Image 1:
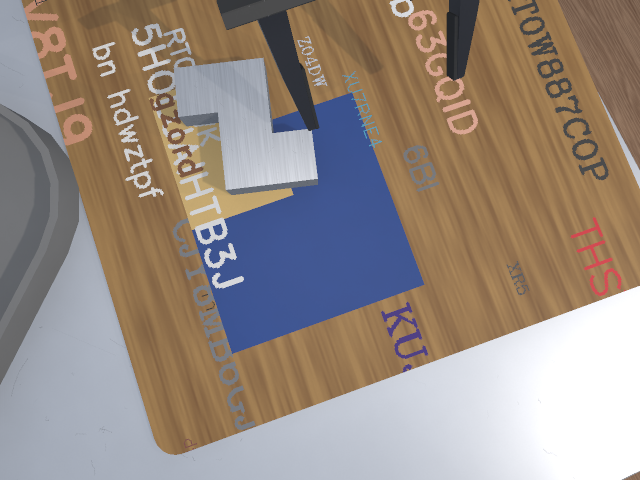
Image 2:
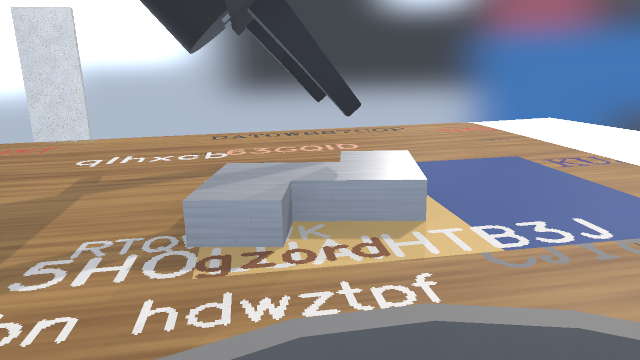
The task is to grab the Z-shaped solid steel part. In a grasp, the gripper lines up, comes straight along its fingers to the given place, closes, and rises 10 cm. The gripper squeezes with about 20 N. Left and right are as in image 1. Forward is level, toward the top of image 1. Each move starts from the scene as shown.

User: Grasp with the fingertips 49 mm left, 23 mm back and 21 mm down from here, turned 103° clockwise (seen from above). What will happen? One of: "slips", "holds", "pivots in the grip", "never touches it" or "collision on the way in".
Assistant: holds

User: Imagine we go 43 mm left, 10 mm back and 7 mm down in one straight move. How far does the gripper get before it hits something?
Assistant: All the way

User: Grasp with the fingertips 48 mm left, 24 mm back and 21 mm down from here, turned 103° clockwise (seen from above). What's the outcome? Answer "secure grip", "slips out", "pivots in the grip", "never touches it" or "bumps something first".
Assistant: secure grip
